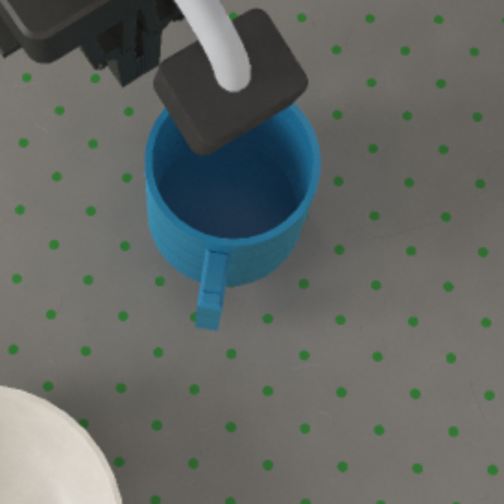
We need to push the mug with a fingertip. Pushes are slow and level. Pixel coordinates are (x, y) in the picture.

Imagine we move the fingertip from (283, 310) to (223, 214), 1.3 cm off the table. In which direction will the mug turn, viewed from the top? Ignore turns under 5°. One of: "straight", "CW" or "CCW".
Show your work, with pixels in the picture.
In the picture, it goes mostly up.
The center of mass is at (226, 202). Projected to the push's height, it's at (224, 215).
The push's line passes through the center of mass.
Pushing up, through the center of mass, slides it with almost no turn.
Answer: straight
